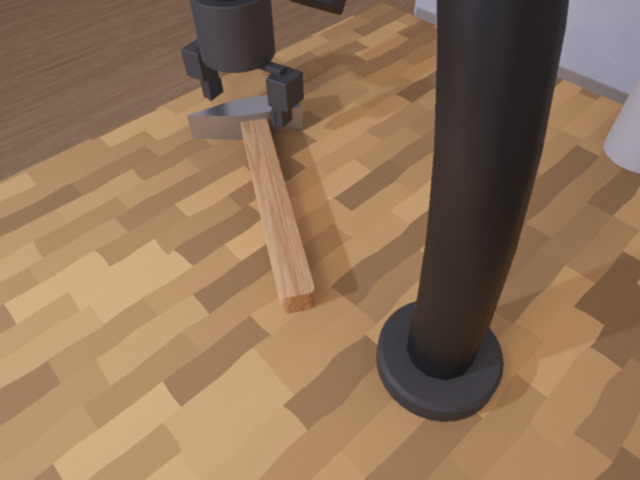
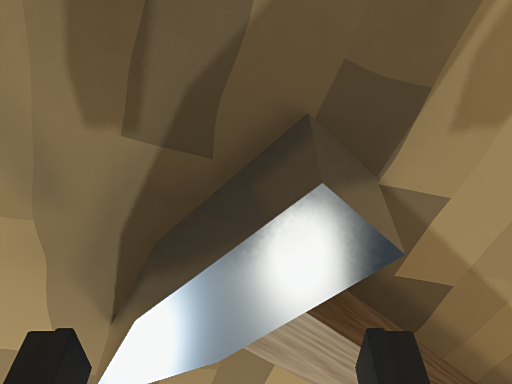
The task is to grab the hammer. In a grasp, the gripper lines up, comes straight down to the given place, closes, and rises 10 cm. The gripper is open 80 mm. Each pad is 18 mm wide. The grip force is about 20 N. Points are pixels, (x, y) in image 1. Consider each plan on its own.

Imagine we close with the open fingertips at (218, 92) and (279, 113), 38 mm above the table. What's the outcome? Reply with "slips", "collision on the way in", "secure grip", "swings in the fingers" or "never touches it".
never touches it

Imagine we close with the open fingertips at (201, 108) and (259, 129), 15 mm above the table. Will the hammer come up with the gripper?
No
